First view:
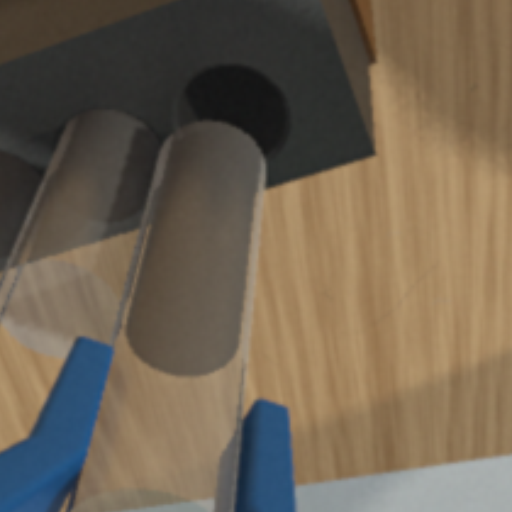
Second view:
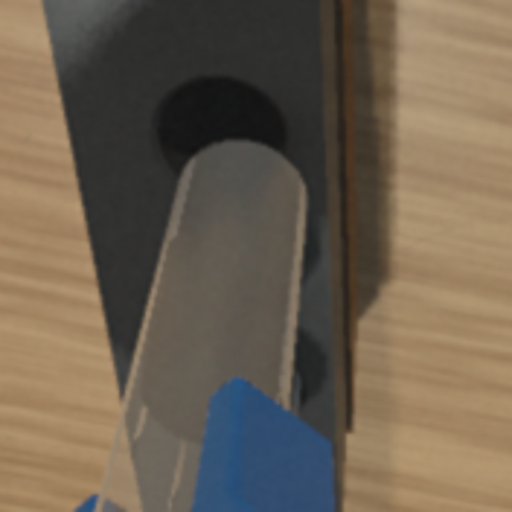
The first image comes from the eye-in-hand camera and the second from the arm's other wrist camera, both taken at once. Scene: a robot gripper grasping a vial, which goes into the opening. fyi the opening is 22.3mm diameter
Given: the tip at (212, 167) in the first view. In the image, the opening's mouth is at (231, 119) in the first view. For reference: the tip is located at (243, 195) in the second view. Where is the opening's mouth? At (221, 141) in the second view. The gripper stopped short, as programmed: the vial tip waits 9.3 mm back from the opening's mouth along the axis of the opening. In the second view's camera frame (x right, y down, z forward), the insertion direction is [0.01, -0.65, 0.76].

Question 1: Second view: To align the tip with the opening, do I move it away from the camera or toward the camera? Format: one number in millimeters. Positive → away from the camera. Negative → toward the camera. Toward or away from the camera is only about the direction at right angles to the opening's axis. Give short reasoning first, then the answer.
The second view: tip at (243, 195), opening at (221, 141)
The first view: tip at (212, 167), opening at (231, 119)
Let g be the gap along the axis, d the offset away from the second view's camera, and s the offset to the right in the second view
s ≈ 5.4 mm
In the second view it looks 7.7 mm out along the axis: 0.48 g + 0.88 d - 0.02 s = 7.7
In the first view it looks -2.2 mm across the axis (right is positive): -0.96 d + 0.27 s = -2.2
Solving: g = 9.3 mm, d = 3.8 mm
Answer: -3.8
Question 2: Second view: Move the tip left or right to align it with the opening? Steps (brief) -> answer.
Tip at (243, 195), opening at (221, 141)
Gap along the axis ≈ 9.3 mm
Pushed straight in, it lands at (248, 168)
Its miss has a component of 31.6 px right
Scale that way ≈ 5.86 px/mm
Offset = 31.6 / 5.86 = 5.4 mm
Answer: Left
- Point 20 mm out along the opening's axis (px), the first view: (223, 169)
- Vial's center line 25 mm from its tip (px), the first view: (200, 238)
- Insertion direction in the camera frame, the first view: [0.01, -0.65, 0.76]
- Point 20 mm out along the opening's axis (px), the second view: (207, 202)
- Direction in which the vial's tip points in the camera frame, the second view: [0.00, -0.65, 0.76]
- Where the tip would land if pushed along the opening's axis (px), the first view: (216, 144)
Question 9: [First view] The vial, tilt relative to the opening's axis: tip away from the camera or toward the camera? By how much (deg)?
0°
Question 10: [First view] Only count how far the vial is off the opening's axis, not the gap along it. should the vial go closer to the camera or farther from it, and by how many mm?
closer to the camera, 6.3 mm
